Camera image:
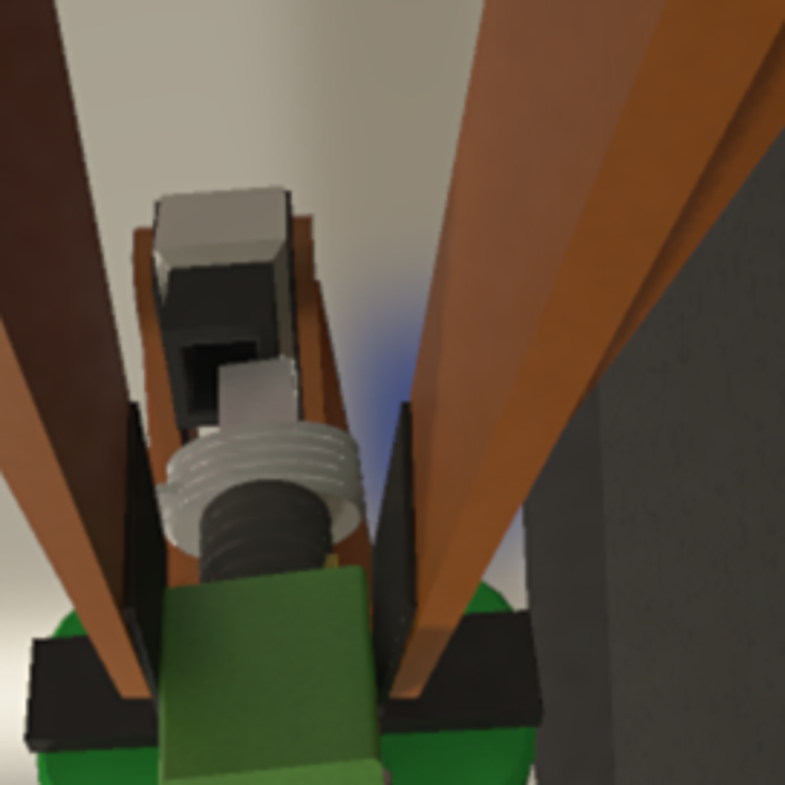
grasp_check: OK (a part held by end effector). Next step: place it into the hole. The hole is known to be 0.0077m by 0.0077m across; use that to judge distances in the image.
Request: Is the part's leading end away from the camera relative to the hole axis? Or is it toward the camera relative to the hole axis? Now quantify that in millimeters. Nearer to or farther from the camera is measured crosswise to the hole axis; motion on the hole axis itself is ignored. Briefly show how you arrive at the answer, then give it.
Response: Leading end at (260, 392), hole at (223, 378)
Gap along the axis ≈ 1.3 mm
Pushed straight in, it lands at (260, 385)
Its miss has a component of 6.1 px away from the camera
Scale that way ≈ 8.59 px/mm
Offset = 6.1 / 8.59 = 0.7 mm
Final answer: 0.7 mm away

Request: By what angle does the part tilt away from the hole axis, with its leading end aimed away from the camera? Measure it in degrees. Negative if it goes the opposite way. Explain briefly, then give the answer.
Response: If it were straight, the part would be seen about 31° from end-on
It's seen about 31° from end-on
Its back end leans 31 - 31 = 0°
Final answer: 0

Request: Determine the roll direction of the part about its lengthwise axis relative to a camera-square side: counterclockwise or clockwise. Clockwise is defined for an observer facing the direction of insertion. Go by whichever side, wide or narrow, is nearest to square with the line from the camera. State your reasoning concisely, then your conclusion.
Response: Across its leading end, its midline runs from (225, 397) to (295, 388)
Square to the camera, that would run from (225, 393) to (295, 391)
So it's rolled about 6° counterclockwise
Final answer: Counterclockwise

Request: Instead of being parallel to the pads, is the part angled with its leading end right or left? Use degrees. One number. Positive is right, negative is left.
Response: -1

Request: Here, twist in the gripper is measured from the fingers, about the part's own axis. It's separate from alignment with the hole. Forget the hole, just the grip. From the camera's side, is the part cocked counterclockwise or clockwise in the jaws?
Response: counterclockwise

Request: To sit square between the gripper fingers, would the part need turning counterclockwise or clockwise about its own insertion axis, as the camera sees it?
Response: Clockwise

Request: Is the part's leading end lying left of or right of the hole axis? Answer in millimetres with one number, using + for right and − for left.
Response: 4.0

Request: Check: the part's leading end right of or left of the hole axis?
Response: Right

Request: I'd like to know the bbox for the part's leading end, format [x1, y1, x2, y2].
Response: [219, 355, 299, 427]

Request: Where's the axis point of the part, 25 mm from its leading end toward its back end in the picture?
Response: (265, 539)

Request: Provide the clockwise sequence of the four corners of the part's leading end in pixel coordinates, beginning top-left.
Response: (219, 364), (291, 355), (299, 419), (230, 427)

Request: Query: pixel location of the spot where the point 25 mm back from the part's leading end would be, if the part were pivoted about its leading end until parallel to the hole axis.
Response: (259, 540)

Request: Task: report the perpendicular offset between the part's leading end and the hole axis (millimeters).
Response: 4.0
